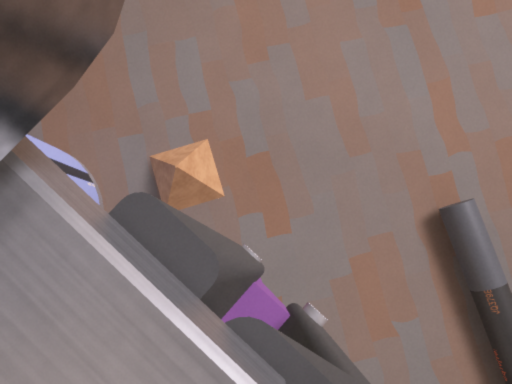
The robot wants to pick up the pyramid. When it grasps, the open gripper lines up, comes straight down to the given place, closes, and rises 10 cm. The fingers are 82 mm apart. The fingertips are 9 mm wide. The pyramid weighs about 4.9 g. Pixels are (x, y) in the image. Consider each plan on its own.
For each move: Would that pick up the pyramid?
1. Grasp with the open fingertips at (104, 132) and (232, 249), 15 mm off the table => No
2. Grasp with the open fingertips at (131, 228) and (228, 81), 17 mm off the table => No
